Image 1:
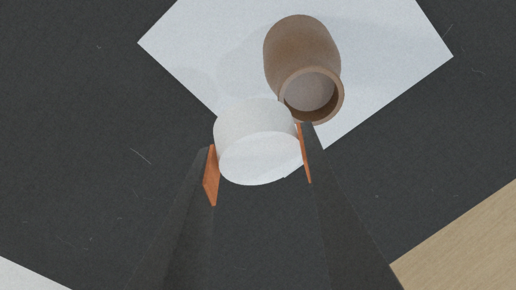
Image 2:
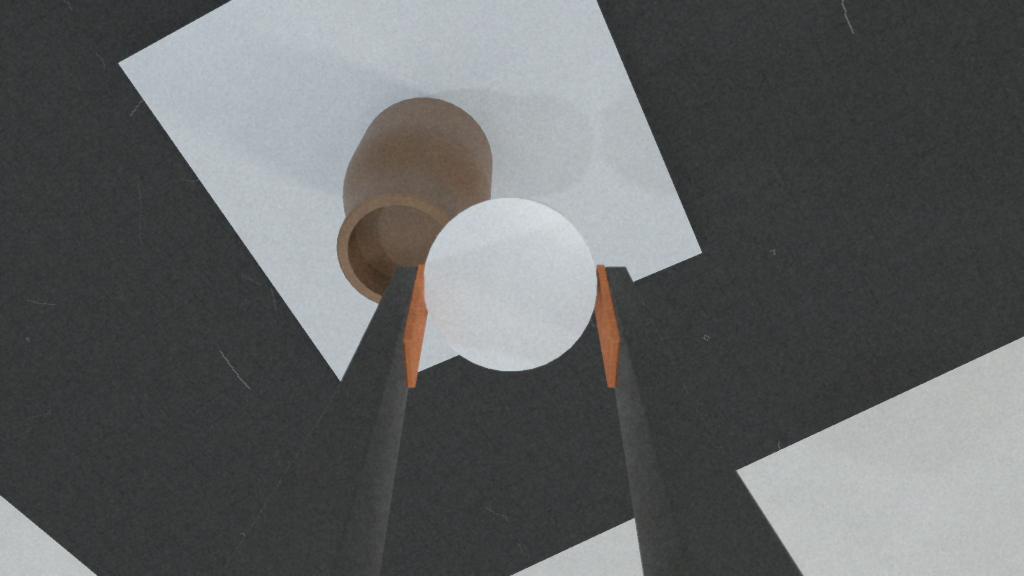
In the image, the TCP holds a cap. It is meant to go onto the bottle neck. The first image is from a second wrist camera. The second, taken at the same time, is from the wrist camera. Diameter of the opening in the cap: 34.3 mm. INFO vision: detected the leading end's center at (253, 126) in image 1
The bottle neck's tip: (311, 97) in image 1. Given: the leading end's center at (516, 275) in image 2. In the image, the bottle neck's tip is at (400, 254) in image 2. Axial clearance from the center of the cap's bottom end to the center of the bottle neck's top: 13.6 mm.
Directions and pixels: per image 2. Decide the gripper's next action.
Tilt the cap's rear end 8° right and 20° farther from the camera, pivoting on its leading end. Shift the cap 30 mm left and 5 mm farther from the camera. Then guide it straight on.
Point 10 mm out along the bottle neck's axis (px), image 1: (313, 106)
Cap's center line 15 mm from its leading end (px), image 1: (259, 150)
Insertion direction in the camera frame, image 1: [-0.01, -0.52, 0.85]
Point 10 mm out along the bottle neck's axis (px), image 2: (395, 270)
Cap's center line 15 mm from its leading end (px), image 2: (511, 282)
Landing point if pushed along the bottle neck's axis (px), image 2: (516, 252)
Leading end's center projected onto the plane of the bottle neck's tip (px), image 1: (252, 113)

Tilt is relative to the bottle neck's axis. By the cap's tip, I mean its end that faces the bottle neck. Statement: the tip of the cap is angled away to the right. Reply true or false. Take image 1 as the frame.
false

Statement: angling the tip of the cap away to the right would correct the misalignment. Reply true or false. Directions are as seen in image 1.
true
